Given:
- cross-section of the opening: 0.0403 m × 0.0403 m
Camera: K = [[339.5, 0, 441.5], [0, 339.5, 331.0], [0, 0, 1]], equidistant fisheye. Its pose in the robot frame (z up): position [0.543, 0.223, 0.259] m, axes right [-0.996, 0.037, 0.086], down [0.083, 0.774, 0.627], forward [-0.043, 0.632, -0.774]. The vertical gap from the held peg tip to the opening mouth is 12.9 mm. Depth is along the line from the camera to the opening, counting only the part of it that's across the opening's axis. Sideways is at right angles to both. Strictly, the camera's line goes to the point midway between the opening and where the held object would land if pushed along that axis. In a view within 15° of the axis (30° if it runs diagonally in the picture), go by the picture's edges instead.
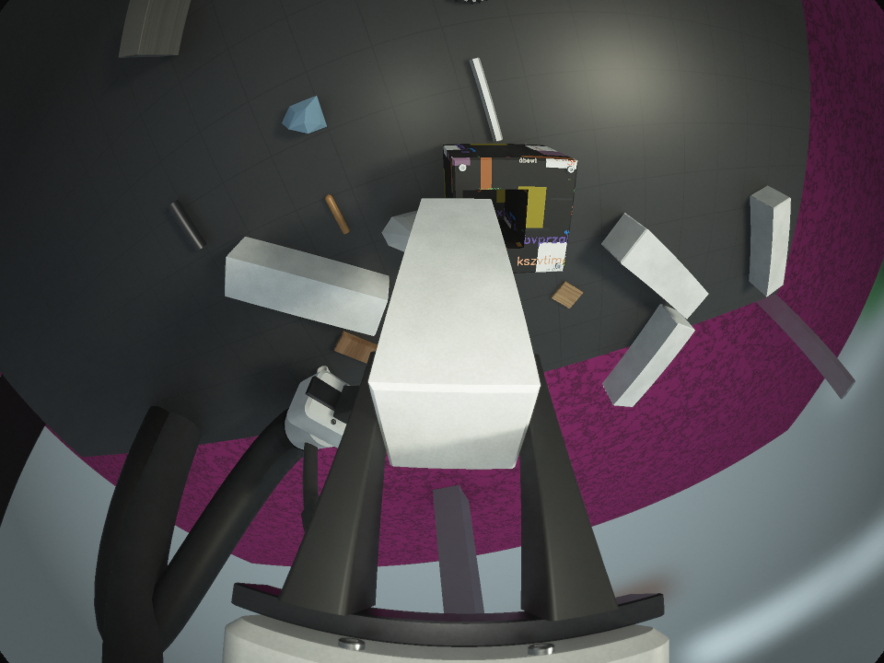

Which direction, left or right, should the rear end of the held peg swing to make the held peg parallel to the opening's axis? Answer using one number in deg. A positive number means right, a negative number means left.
+7
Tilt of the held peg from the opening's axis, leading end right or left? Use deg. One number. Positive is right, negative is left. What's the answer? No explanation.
+7
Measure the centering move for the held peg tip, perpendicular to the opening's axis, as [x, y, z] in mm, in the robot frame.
[-25.9, 0.6, 0.0]
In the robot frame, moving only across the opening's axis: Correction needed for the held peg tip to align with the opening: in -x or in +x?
-x
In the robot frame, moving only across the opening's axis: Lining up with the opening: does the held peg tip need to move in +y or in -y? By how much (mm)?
+y, 0.6 mm
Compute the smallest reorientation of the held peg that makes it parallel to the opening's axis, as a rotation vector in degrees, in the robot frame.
[0, -7, 0]
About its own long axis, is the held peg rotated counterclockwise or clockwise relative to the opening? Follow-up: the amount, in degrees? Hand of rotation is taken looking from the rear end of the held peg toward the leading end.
clockwise, 1°
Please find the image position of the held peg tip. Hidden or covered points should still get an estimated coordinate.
(456, 229)
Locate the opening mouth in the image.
(495, 220)
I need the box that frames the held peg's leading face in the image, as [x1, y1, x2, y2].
[424, 199, 488, 257]
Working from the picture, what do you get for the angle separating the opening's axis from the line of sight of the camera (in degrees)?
24°
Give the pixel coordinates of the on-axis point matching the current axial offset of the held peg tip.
(500, 228)
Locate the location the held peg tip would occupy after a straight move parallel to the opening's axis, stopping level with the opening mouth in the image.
(453, 221)
